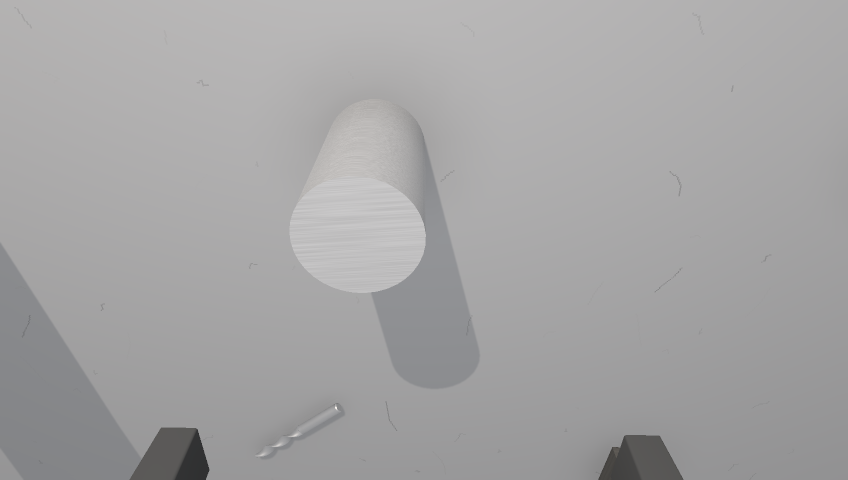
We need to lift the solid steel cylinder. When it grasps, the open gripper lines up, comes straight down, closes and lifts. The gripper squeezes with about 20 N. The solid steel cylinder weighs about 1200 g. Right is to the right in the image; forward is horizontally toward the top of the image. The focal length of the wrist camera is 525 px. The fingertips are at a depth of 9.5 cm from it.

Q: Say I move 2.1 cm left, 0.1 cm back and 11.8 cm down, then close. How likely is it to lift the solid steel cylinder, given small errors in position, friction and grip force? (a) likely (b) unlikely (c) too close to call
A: c
